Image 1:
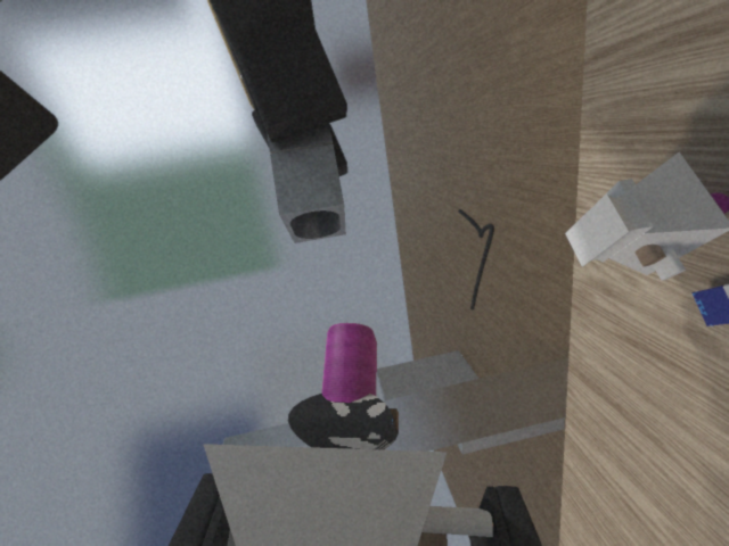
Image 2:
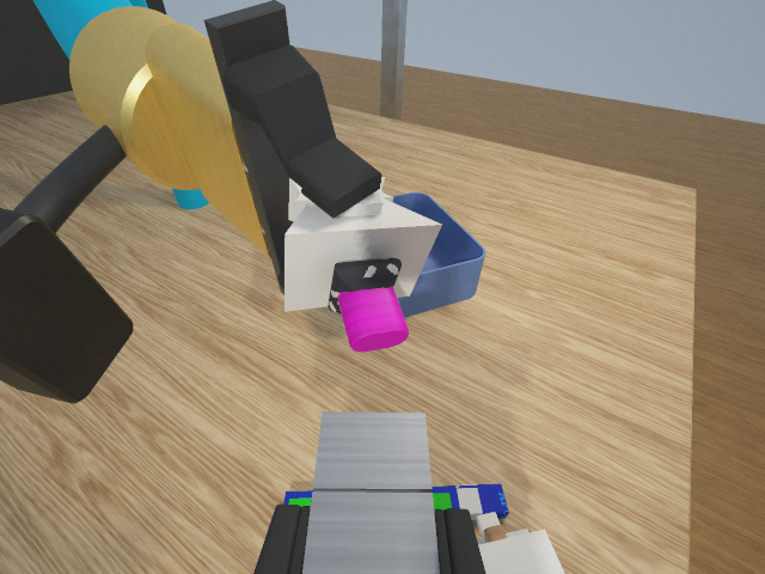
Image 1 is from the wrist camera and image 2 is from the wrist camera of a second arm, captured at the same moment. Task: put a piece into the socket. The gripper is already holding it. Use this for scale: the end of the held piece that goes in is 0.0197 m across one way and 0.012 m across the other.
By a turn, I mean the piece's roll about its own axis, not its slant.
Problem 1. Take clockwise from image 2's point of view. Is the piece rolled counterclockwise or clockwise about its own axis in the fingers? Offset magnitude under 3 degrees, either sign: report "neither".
Clockwise
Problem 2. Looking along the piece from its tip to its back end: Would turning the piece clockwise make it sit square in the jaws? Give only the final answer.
No
